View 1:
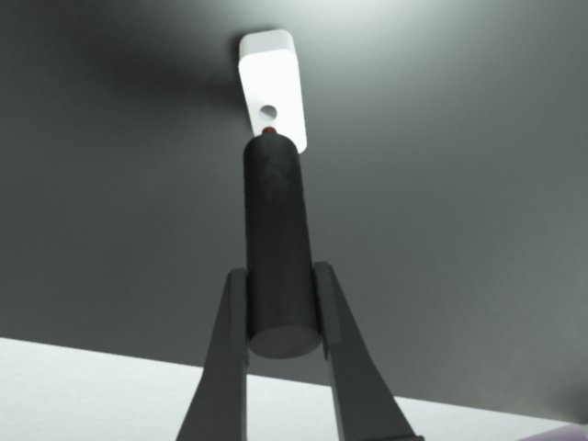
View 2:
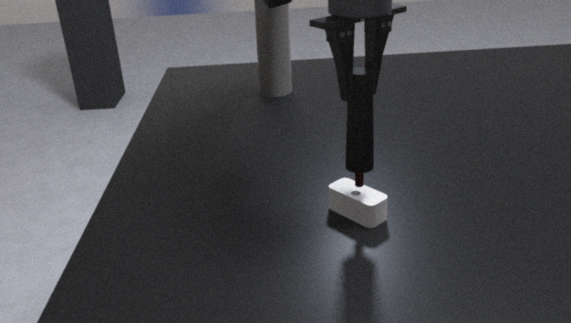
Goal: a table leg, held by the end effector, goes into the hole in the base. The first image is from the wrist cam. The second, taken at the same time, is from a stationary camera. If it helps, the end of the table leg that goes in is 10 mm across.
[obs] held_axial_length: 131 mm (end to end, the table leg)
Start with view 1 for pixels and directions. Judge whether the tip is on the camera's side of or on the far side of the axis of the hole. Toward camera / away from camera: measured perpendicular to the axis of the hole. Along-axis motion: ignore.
Far side
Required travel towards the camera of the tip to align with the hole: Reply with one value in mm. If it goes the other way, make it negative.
5.7
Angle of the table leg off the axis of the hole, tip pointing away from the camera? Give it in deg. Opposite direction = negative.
0
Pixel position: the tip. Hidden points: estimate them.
(269, 132)
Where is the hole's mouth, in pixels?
(268, 113)
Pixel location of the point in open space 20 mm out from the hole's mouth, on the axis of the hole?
(269, 132)
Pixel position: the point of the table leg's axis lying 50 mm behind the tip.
(273, 189)
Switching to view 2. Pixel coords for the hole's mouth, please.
(355, 193)
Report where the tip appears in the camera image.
(359, 185)
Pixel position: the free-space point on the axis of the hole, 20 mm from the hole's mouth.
(355, 177)
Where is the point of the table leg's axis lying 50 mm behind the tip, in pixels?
(359, 144)
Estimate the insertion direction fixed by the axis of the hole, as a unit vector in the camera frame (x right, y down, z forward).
[0.05, 0.90, 0.44]
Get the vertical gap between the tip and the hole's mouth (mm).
12.2 mm
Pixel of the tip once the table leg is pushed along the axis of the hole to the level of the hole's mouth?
(359, 195)
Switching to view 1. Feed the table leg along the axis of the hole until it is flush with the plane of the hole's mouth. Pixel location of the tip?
(268, 121)
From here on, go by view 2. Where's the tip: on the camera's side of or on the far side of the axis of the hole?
Camera's side
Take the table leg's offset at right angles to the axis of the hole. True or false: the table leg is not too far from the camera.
True
